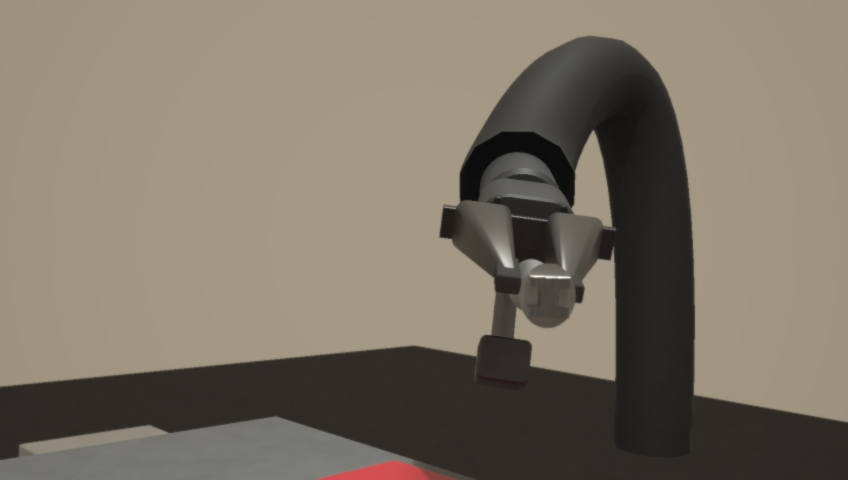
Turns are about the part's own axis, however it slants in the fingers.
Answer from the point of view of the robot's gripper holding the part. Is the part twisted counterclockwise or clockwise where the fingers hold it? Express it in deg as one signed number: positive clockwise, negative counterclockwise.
5
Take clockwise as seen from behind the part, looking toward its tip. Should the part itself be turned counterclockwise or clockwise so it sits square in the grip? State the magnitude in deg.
Counterclockwise, 5°
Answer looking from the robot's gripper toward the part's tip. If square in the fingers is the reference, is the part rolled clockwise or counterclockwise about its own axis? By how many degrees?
Clockwise, 5°
